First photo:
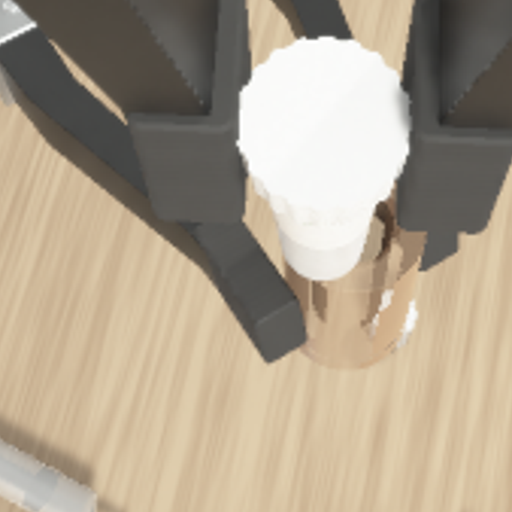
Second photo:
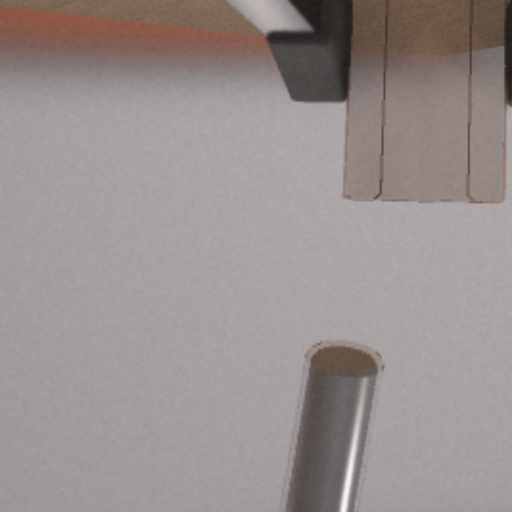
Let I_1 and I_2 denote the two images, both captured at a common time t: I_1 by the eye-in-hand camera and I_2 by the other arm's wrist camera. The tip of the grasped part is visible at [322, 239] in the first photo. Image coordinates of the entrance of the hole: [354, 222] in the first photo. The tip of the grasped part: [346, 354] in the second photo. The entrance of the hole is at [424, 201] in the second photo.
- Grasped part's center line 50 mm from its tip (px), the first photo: [322, 199]
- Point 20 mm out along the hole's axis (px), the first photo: [358, 183]
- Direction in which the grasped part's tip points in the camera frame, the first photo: [0.00, 0.20, 0.98]
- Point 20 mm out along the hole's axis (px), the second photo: [421, 314]
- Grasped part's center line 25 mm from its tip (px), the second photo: [324, 483]
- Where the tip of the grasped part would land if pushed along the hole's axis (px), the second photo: [352, 198]
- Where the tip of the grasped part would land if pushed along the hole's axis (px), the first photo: [319, 291]

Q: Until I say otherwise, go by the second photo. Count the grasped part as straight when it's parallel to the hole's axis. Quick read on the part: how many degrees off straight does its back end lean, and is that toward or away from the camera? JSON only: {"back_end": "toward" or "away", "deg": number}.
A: {"back_end": "away", "deg": 12}

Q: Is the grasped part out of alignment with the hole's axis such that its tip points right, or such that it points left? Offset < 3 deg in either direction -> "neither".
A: Right

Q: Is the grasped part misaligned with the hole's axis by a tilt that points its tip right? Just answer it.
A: Yes

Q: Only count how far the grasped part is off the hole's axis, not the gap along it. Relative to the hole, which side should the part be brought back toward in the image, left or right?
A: Right

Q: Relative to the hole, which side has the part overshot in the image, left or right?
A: Left

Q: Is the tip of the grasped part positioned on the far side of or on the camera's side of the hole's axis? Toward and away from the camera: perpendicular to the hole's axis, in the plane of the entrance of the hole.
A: Far side

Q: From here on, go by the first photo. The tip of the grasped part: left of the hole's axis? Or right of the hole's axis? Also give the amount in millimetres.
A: Left, 5.9 mm

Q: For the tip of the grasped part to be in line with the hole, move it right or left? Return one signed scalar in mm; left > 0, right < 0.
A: -5.9
